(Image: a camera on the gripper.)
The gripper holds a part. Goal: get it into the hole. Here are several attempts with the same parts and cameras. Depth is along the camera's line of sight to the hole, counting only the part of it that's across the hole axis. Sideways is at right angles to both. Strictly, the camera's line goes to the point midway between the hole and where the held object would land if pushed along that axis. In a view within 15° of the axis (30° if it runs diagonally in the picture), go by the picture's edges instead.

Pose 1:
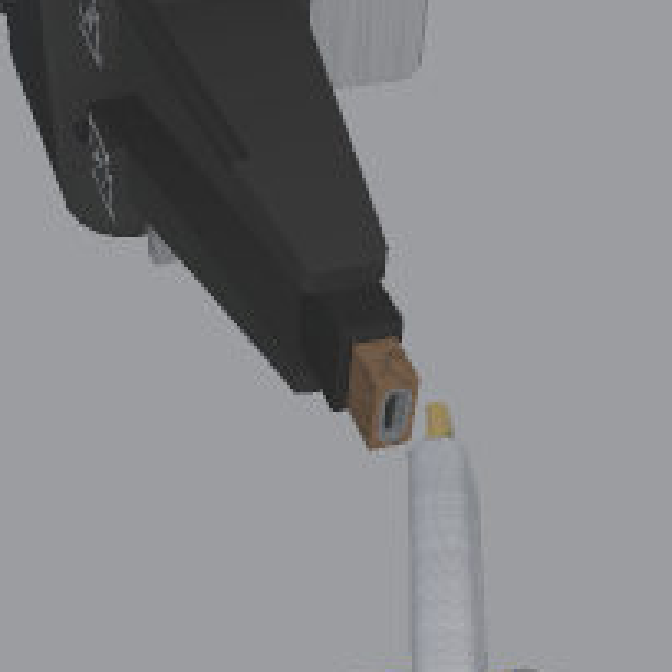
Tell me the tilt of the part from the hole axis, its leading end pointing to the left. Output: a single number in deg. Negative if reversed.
-20
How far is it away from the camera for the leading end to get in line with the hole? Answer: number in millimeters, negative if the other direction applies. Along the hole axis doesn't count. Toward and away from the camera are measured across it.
9.0
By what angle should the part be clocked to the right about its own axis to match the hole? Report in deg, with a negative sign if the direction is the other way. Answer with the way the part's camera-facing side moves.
18
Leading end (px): (441, 424)
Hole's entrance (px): (394, 415)

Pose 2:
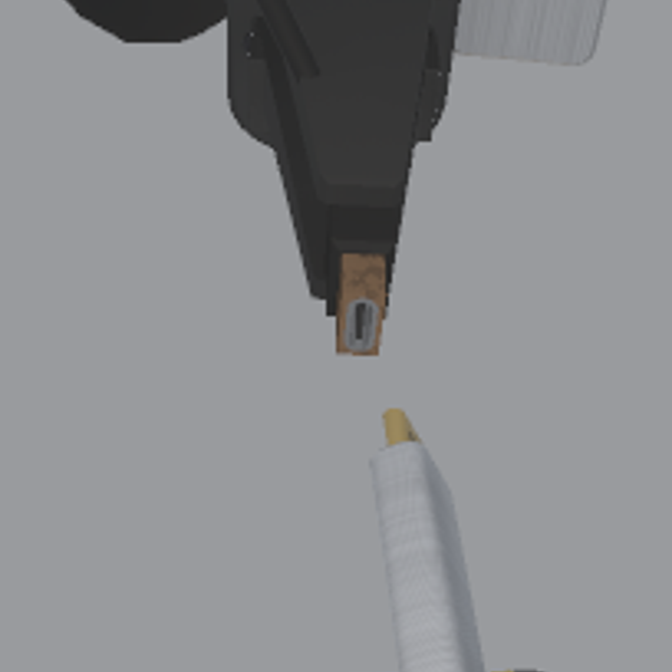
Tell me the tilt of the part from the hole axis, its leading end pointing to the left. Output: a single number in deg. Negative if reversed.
5
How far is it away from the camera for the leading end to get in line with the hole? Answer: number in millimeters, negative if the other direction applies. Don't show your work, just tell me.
9.1
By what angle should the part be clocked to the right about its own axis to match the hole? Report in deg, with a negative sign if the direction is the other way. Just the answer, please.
27
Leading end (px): (402, 429)
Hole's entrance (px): (360, 325)

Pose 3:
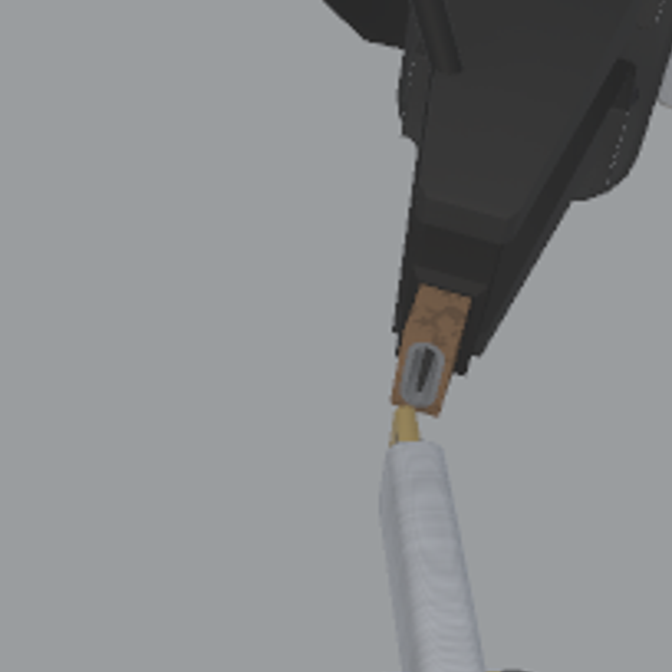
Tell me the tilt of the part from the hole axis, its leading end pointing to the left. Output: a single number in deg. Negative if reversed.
21
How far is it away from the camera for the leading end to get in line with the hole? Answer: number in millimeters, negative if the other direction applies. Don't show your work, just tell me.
-8.8
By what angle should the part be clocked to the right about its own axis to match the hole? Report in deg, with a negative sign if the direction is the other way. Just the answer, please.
2
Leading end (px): (401, 429)
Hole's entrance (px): (421, 375)

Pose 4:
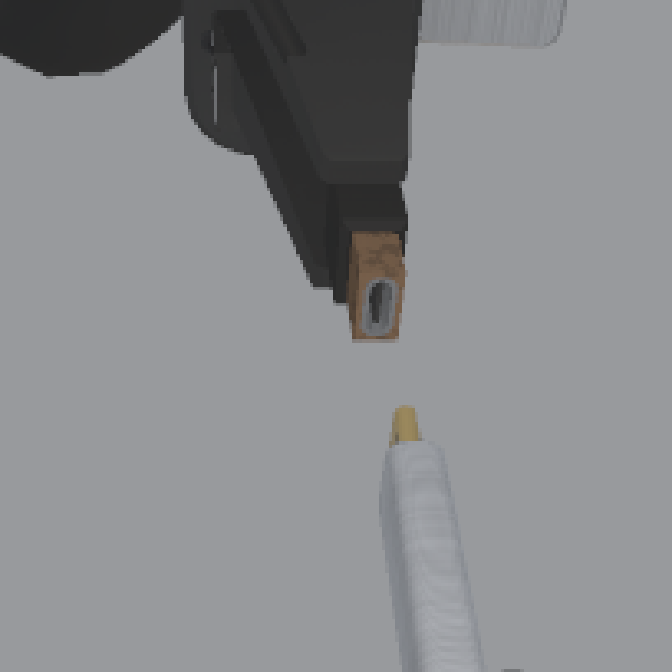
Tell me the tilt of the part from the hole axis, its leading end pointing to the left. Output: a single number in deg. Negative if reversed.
0
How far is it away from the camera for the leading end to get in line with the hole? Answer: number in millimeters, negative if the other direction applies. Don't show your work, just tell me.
0.0
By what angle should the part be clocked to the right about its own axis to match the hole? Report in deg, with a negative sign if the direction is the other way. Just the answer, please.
0
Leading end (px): (401, 429)
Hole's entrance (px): (379, 307)

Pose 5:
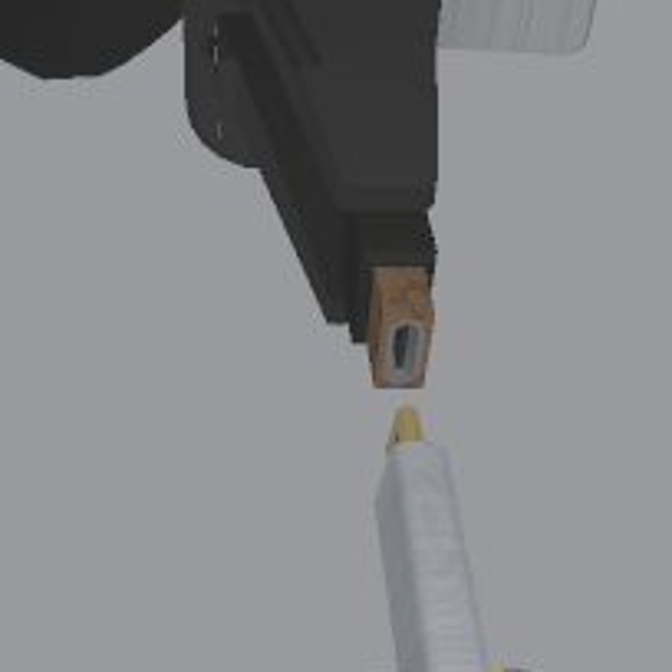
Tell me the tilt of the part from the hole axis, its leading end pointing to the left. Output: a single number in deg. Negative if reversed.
0
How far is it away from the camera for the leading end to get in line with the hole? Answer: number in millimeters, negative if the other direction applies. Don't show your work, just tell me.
-7.5
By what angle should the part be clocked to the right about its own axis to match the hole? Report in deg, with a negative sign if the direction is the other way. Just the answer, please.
-6
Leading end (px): (401, 429)
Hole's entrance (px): (404, 352)

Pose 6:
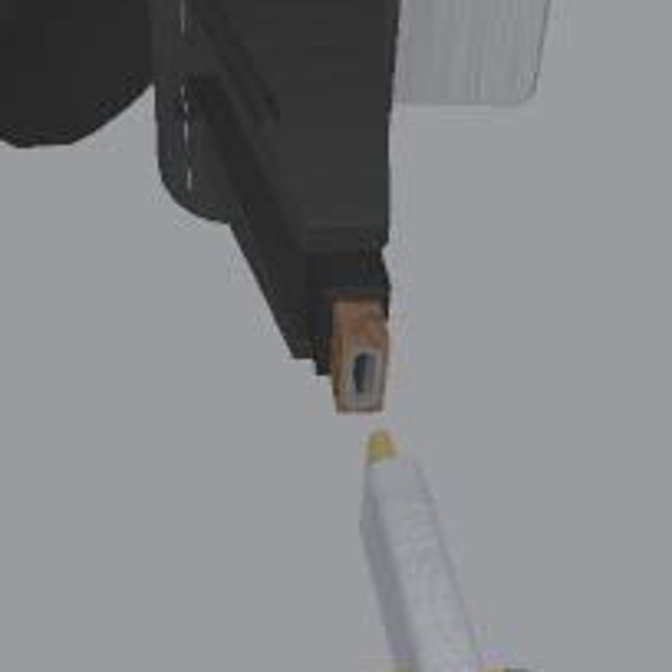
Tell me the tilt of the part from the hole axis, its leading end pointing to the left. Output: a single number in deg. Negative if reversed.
3
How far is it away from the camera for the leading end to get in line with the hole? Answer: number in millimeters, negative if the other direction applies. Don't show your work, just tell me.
-1.5
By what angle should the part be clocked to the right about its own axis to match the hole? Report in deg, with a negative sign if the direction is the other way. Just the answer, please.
0
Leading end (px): (377, 455)
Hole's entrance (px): (363, 378)

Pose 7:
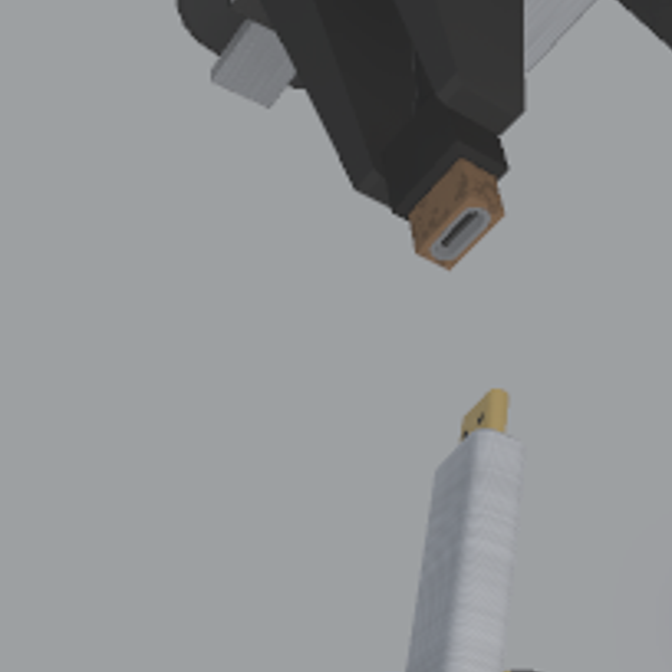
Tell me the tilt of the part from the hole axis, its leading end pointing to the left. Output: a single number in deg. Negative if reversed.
-14
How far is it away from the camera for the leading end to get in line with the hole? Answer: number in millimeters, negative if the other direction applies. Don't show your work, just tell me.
0.5
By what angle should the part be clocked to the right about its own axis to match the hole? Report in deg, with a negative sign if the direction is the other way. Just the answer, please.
12
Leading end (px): (485, 406)
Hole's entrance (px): (460, 234)

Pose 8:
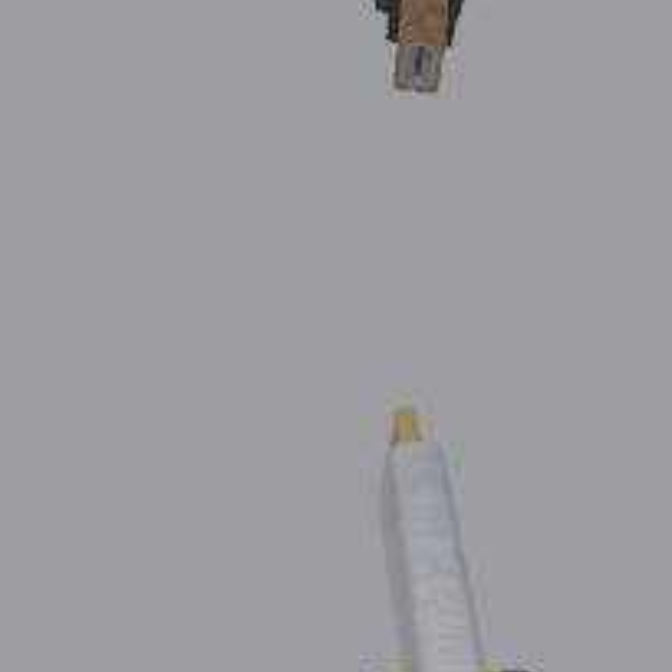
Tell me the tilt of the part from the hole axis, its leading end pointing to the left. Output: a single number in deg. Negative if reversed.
11
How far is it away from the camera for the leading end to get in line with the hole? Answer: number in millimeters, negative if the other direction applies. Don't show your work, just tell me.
-6.1
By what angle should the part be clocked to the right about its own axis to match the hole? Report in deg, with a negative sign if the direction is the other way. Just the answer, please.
-3
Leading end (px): (401, 429)
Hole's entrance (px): (418, 65)
